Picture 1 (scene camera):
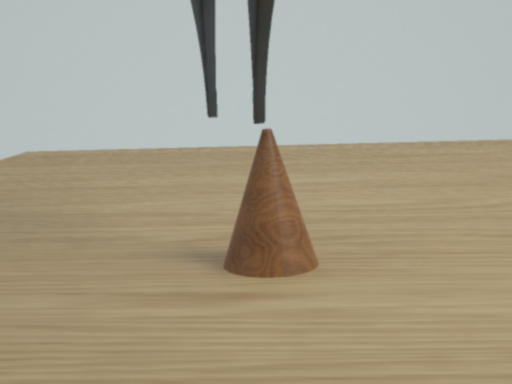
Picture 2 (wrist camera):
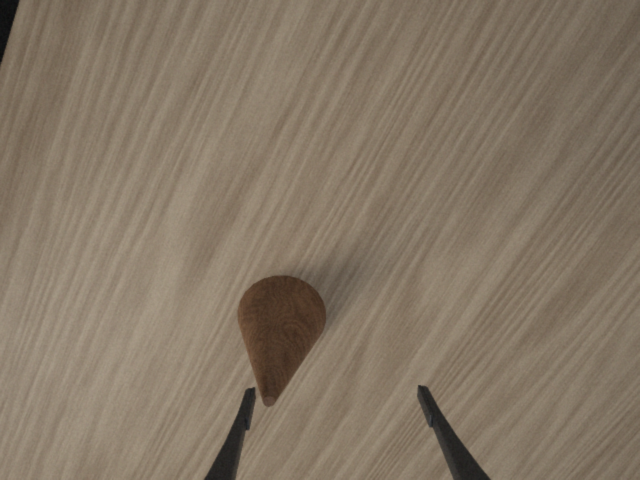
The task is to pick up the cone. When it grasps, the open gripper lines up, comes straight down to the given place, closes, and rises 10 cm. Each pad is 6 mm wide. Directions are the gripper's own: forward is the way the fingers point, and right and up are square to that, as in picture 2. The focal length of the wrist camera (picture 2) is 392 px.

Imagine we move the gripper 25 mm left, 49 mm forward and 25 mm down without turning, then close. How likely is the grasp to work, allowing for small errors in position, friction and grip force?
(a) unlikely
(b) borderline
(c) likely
a

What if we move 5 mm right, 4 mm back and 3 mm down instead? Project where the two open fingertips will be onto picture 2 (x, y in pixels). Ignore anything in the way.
[266, 404] and [431, 402]

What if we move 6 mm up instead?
[255, 380] and [418, 378]

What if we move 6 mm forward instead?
[257, 383] and [413, 381]

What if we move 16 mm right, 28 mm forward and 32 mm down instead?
[297, 410] and [429, 408]
